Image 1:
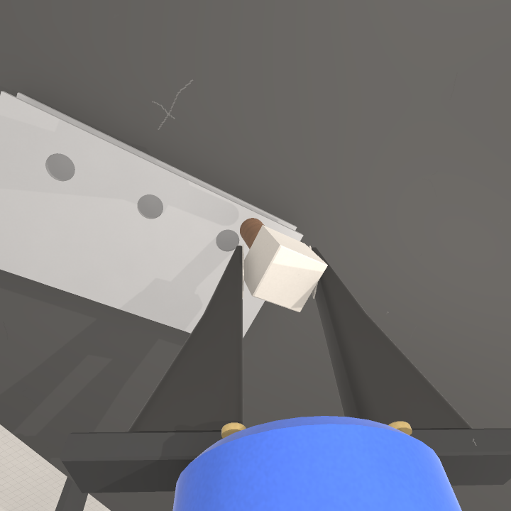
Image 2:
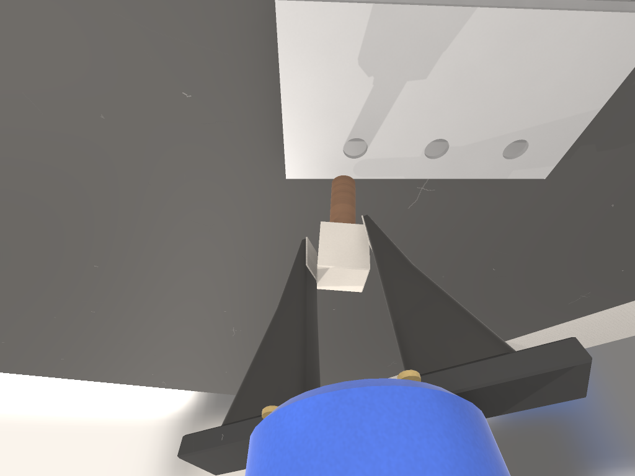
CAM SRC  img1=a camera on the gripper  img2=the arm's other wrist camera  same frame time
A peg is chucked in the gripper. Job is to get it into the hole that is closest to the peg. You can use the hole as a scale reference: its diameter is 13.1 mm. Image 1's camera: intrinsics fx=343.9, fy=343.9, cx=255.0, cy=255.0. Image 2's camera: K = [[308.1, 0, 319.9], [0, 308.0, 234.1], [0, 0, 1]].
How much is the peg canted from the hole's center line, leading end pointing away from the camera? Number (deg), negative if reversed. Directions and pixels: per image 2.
-1.3
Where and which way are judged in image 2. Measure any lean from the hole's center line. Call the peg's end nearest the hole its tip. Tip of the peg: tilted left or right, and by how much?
Right by 6.5°
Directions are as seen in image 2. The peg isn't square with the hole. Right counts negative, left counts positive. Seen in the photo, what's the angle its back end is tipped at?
6.5°
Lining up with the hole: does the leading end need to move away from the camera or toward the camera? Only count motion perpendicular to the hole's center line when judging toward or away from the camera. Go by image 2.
toward
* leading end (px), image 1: (251, 229)
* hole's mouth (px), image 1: (227, 240)
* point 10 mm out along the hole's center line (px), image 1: (228, 247)
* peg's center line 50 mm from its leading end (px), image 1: (283, 270)
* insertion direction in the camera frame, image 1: [-0.14, -0.39, 0.91]
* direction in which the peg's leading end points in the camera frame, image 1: [-0.25, -0.39, 0.89]
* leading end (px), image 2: (343, 184)
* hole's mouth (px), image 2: (355, 148)
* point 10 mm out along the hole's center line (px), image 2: (357, 160)
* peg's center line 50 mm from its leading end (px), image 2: (341, 262)
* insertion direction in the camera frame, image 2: [-0.04, -0.78, 0.62]
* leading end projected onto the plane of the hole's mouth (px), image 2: (341, 169)
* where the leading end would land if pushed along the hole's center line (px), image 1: (248, 222)
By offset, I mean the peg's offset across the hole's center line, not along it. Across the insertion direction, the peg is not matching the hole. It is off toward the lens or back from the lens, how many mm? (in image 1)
Toward the lens, 6.6 mm.
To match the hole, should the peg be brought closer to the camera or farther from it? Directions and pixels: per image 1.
Farther
